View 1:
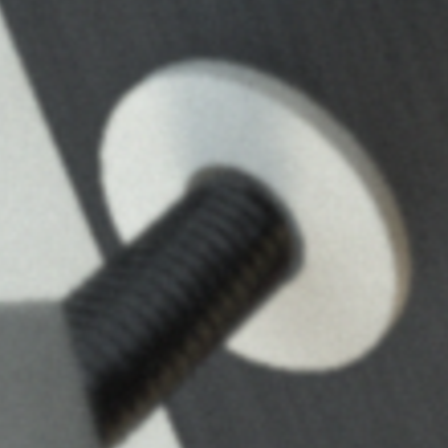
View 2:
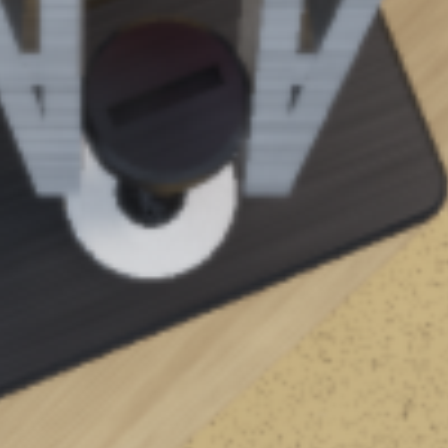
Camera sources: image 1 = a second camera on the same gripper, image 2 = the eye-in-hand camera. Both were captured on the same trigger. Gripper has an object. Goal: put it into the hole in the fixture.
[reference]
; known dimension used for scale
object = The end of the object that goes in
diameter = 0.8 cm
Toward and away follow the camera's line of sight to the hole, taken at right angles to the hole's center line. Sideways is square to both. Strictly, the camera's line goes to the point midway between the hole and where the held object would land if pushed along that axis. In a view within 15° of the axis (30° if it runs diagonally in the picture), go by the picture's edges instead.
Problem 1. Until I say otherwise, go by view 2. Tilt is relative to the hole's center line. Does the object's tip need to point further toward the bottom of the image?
No
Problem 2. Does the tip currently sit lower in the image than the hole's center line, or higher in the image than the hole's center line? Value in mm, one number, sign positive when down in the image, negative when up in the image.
0
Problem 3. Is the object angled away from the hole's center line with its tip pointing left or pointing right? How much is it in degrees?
Right, 8°
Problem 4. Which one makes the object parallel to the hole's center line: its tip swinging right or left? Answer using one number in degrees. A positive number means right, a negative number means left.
-8
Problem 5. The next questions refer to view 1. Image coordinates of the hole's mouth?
[242, 227]
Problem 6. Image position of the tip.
[238, 236]
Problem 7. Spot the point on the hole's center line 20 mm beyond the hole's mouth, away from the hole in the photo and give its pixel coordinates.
[17, 431]
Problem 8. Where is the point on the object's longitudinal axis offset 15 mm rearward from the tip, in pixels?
[95, 367]
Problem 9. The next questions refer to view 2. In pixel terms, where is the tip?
[152, 189]
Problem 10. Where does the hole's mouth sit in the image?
[151, 191]
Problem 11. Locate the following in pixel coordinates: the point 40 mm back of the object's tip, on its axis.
[165, 100]
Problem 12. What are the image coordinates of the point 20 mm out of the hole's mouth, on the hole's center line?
[183, 172]
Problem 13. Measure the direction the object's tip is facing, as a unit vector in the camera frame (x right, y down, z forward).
[0.01, 0.14, 0.99]
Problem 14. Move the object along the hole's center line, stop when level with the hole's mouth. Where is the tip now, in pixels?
[151, 190]
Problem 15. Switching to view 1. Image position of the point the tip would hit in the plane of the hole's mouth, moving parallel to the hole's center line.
[245, 229]
